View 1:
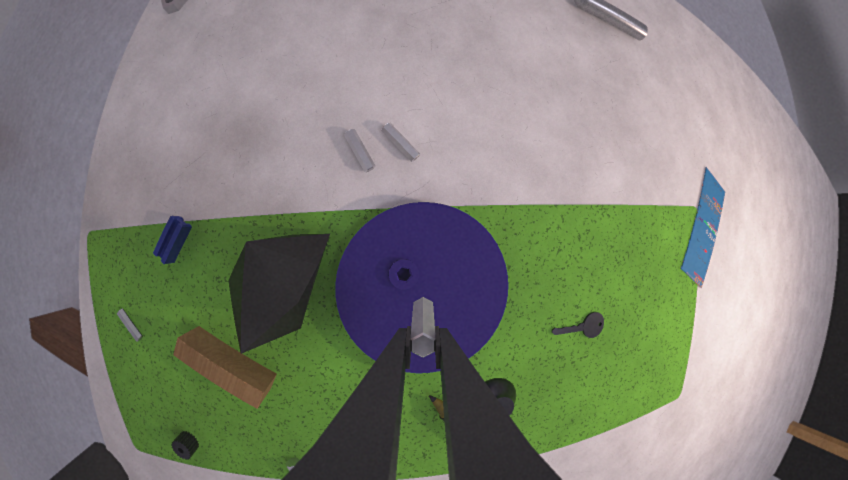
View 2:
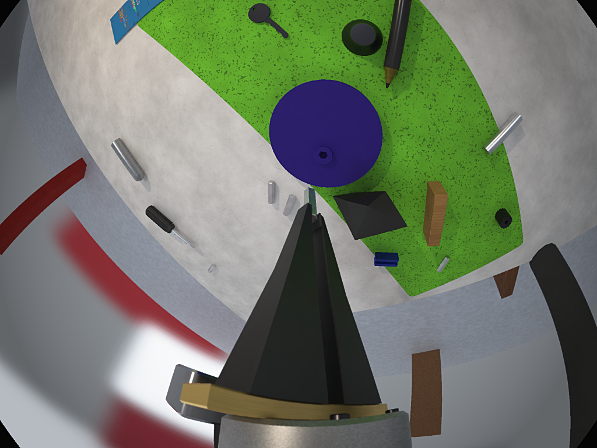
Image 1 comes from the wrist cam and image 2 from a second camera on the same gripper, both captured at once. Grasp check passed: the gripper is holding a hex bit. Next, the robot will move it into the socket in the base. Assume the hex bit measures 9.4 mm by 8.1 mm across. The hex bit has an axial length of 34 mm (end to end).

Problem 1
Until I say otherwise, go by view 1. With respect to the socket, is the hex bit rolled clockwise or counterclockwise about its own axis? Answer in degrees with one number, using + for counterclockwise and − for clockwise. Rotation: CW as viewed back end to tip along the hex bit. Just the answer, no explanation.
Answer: -17
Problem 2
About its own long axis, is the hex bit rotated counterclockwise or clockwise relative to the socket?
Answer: clockwise
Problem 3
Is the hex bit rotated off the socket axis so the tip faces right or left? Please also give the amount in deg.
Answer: right, 8°
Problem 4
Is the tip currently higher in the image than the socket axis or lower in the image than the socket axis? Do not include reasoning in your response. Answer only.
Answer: lower
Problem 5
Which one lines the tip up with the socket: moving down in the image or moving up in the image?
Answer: up
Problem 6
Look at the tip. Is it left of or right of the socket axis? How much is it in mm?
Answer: right, 2 mm
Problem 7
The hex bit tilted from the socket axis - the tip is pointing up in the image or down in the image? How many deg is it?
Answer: up, 9°
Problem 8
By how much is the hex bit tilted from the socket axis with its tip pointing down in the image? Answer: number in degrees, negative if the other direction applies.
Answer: -9
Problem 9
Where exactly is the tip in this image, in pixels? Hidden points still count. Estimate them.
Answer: [423, 306]
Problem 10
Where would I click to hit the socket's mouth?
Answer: [403, 274]
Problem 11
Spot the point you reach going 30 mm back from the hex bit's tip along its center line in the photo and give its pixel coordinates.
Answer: [423, 339]
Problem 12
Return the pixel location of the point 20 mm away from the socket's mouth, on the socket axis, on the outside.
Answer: [406, 278]
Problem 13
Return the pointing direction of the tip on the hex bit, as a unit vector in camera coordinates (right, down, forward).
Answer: [0.00, -0.17, 0.98]
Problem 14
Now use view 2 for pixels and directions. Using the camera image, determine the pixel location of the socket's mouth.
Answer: [323, 155]
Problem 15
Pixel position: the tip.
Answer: [309, 192]
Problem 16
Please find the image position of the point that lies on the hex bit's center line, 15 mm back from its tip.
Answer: [310, 202]
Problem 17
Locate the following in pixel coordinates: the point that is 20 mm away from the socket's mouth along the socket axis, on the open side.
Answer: [320, 162]
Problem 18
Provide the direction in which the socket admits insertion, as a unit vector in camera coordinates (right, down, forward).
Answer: [0.22, -0.61, 0.76]
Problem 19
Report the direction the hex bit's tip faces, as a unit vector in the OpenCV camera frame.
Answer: [0.02, -0.63, 0.78]
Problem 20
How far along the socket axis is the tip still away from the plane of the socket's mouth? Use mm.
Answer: Can't tell exactly at this size: about 84 to 107 mm. A closer look would settle it.
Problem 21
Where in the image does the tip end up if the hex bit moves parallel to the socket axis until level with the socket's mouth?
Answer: [324, 153]
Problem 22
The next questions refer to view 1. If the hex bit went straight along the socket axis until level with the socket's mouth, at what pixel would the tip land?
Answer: [406, 278]
